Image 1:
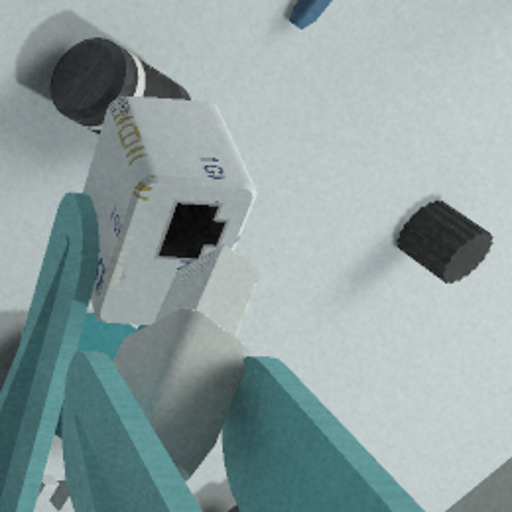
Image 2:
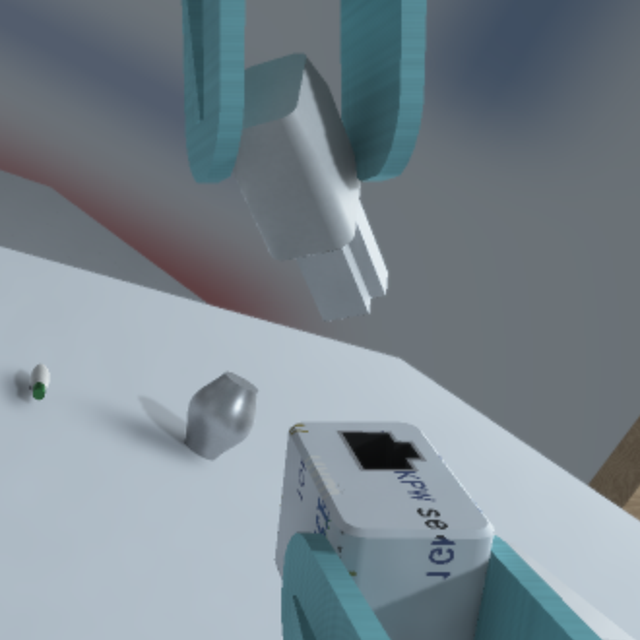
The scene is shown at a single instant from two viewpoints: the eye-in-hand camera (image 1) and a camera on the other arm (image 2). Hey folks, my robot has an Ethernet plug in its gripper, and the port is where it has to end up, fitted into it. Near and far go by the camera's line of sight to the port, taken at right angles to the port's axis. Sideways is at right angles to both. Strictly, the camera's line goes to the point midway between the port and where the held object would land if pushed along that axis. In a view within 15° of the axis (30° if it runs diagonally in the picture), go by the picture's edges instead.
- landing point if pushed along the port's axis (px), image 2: (333, 420)
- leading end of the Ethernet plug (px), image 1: (218, 269)
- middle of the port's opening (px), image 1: (187, 231)
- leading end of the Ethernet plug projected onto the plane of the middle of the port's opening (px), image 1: (184, 182)
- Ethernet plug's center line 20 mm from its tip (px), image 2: (306, 189)
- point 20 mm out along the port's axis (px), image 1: (219, 314)
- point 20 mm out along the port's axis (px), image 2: (393, 323)
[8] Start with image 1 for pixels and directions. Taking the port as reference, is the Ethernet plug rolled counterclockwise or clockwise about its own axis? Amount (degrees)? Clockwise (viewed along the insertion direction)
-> 21° clockwise
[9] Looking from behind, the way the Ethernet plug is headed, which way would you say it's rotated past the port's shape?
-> Clockwise.
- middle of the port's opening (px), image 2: (376, 450)
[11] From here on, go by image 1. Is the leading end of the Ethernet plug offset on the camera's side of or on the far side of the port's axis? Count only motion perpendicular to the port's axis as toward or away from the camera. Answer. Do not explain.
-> camera's side
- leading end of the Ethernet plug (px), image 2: (349, 292)
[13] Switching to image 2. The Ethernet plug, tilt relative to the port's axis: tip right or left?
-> right
